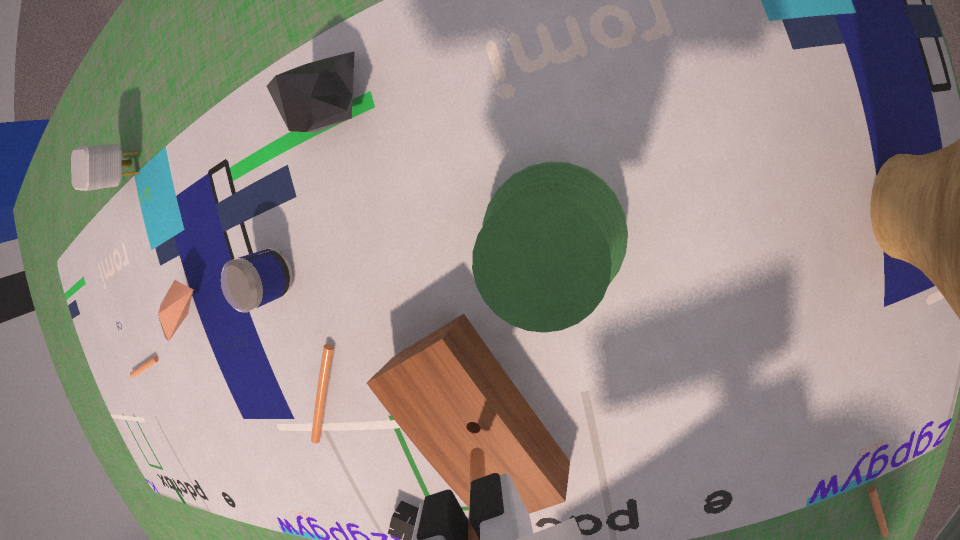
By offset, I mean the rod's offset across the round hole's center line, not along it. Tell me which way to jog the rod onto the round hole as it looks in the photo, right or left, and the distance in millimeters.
Left, 5.0 millimeters
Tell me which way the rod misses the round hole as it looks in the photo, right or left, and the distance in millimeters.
Right, 5.0 millimeters
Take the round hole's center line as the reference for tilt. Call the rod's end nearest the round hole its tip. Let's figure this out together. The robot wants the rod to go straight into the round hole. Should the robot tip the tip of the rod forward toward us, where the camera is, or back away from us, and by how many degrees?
Forward toward us, 18 degrees.
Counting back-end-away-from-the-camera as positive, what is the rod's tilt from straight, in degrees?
-18 degrees
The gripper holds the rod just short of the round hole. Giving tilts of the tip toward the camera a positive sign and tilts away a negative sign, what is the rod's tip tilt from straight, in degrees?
-18°
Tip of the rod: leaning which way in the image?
Left
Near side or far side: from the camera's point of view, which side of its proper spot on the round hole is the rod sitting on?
Far side
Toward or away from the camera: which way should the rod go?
Toward the camera
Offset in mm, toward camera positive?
-3.6 mm
